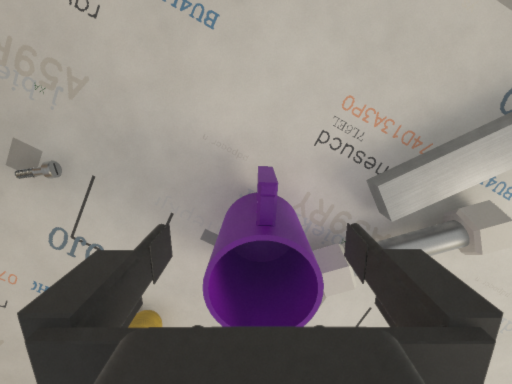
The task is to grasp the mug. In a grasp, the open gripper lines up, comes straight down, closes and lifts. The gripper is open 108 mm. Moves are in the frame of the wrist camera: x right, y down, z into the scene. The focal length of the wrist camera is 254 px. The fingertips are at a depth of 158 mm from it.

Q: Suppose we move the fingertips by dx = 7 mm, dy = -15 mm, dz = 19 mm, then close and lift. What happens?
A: It's held firmly, and lifts cleanly.
